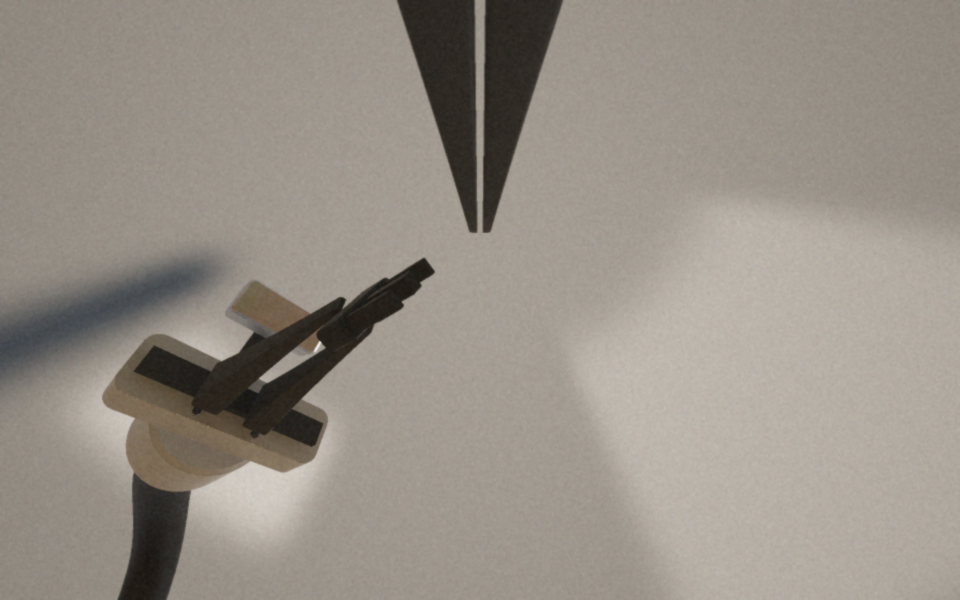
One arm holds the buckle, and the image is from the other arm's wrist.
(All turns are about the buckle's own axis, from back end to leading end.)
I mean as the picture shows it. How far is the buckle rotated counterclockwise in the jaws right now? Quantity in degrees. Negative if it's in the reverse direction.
-20
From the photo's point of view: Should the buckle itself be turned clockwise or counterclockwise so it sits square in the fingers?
counterclockwise
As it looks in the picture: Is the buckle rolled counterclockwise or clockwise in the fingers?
clockwise
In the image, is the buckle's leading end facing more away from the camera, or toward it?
toward
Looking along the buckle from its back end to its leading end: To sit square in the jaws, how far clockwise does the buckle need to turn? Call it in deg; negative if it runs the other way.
20
